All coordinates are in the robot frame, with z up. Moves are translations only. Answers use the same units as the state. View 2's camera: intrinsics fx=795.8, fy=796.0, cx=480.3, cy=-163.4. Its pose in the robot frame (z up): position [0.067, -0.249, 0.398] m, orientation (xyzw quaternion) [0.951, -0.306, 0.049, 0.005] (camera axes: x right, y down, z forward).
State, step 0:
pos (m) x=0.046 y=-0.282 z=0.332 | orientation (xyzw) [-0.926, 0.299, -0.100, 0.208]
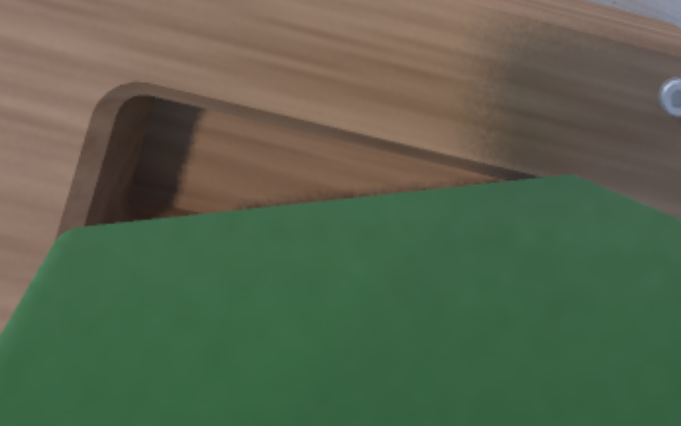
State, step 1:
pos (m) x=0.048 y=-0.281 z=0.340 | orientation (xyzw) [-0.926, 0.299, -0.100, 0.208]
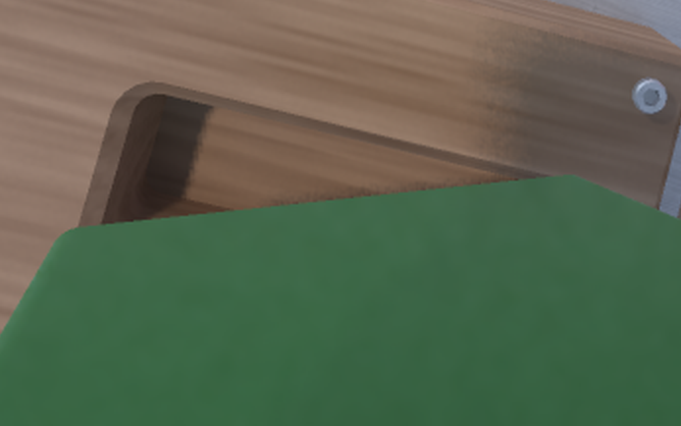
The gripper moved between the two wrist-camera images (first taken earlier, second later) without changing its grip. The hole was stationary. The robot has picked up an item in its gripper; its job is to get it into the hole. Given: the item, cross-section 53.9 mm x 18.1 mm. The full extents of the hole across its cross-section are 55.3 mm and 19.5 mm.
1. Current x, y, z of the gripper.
x=0.048 y=-0.281 z=0.340
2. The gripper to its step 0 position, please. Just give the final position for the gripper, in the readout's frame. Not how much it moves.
x=0.046 y=-0.282 z=0.332
